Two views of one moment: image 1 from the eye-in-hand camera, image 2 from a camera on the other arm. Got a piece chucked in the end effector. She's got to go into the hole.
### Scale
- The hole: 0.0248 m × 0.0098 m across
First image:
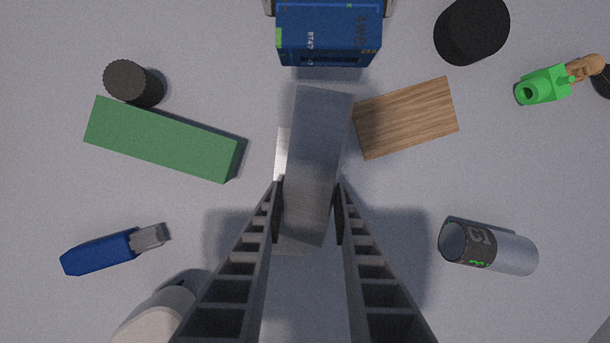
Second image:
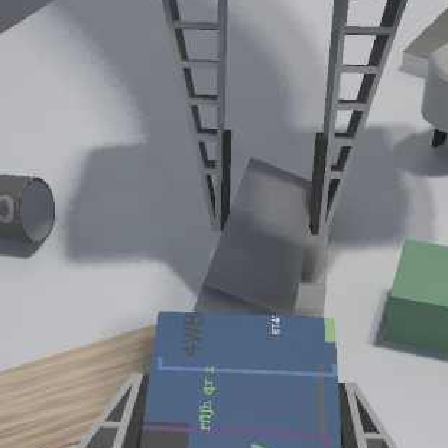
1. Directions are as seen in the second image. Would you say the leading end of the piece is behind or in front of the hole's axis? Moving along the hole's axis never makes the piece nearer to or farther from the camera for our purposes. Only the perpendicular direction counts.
Behind
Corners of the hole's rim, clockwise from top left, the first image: (298, 56), (359, 57), (355, 65), (299, 64)
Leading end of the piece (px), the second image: (242, 314)
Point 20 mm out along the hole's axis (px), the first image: (327, 108)

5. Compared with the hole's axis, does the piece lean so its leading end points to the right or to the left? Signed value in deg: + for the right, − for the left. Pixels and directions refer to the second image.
-8

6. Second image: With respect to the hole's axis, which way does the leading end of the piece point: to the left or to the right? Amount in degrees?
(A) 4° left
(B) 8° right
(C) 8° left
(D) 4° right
C
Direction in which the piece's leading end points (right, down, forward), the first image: [0.15, -0.93, -0.32]
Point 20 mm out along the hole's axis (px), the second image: (243, 282)
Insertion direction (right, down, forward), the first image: [0.02, -1.00, -0.06]
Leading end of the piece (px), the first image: (327, 89)
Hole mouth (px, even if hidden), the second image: (240, 345)
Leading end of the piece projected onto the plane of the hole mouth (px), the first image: (327, 63)

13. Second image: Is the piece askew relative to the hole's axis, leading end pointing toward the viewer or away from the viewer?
Toward

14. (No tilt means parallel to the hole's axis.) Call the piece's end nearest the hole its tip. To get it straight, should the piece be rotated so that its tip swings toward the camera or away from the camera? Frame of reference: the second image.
Away from the camera

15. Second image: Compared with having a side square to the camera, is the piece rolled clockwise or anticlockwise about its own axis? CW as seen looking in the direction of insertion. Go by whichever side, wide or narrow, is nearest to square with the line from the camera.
Anticlockwise

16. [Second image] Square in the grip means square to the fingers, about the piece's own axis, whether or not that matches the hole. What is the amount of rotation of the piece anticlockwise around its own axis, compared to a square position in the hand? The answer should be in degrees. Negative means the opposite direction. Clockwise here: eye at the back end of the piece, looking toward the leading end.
18

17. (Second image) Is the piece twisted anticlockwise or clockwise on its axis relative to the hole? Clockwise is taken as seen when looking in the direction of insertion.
Anticlockwise
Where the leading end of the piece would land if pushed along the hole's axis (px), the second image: (240, 351)
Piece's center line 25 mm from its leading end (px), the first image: (317, 144)
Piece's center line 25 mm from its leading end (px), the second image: (257, 261)
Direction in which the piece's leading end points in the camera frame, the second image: [-0.18, 0.67, -0.72]
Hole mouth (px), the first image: (328, 61)
